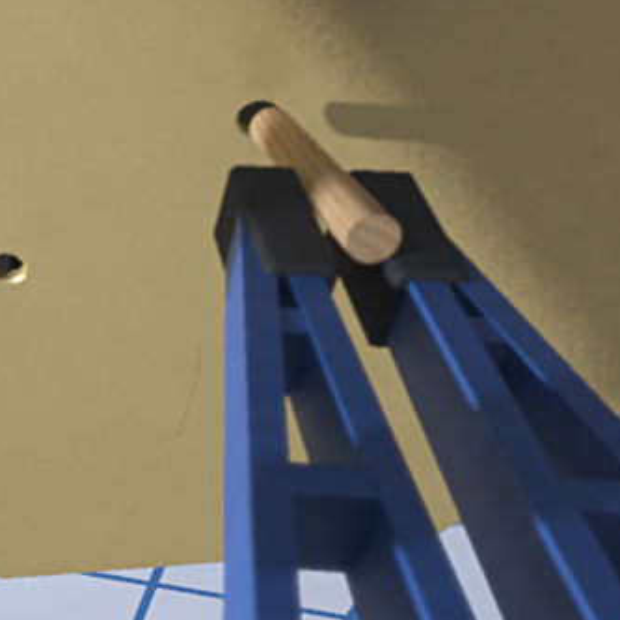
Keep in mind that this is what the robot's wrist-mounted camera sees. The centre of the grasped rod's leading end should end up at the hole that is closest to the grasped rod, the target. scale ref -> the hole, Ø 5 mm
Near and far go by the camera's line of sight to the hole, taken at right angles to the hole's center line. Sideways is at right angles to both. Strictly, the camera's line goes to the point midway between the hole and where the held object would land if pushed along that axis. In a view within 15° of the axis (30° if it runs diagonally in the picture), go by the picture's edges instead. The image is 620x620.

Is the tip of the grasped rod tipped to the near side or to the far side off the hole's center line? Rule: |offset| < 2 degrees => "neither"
Far side

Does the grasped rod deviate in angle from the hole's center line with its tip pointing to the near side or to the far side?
Far side

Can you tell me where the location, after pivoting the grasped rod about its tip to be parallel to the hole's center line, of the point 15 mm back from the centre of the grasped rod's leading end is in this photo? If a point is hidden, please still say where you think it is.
[287, 216]

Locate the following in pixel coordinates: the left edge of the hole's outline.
[238, 123]

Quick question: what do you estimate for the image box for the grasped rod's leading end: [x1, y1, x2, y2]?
[250, 107, 292, 146]

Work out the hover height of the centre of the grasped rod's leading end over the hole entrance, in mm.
4.8

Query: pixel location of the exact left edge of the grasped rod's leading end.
[250, 132]

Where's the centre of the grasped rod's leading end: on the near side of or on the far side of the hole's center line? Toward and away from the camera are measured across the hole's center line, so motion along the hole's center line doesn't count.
Near side

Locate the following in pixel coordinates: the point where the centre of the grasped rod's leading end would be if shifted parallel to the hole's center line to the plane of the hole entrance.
[267, 101]

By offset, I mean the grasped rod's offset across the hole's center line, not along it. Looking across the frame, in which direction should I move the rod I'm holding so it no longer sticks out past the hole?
To the left.

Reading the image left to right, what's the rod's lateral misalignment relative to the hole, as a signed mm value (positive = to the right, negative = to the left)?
+1.0 mm

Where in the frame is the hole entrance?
[260, 119]

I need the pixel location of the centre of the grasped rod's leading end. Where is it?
[271, 126]

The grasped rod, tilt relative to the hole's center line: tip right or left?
Left
